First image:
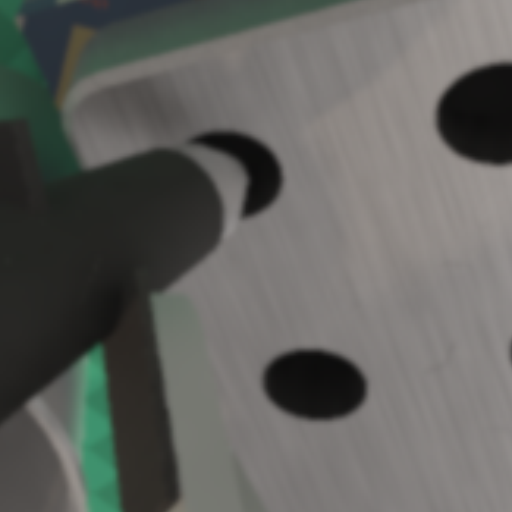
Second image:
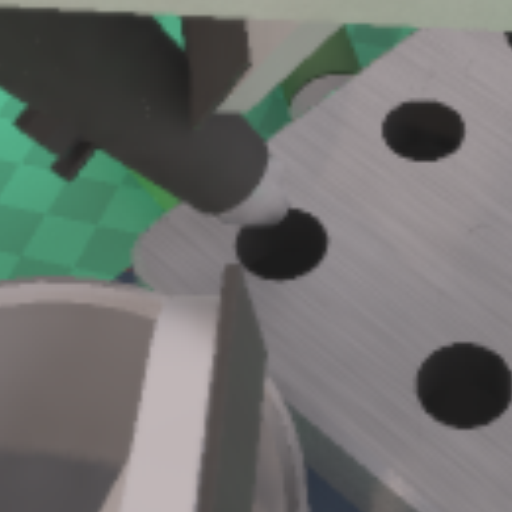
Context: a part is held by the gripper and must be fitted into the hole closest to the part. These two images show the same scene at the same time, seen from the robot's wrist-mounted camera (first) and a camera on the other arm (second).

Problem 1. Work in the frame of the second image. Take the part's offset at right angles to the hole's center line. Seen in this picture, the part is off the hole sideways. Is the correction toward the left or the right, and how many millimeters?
Toward the right, 0.8 mm
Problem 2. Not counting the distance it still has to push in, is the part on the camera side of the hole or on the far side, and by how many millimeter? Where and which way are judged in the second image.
On the far side, 3.0 mm.
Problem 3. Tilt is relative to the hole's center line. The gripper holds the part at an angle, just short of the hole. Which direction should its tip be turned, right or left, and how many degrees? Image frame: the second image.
Left, 32.3 degrees
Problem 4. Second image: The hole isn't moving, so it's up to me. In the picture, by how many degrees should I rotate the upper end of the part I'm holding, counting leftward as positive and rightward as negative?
-32.3°
